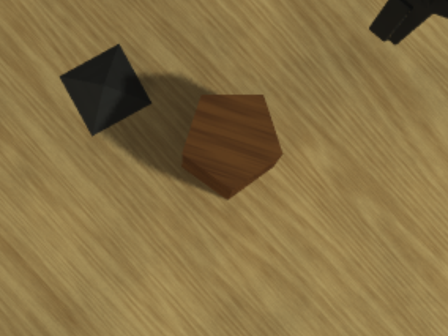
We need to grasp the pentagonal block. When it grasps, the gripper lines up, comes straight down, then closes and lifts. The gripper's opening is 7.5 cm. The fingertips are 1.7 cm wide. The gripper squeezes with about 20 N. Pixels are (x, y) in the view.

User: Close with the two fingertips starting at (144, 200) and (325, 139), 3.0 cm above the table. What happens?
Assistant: It's held firmly, and lifts cleanly.
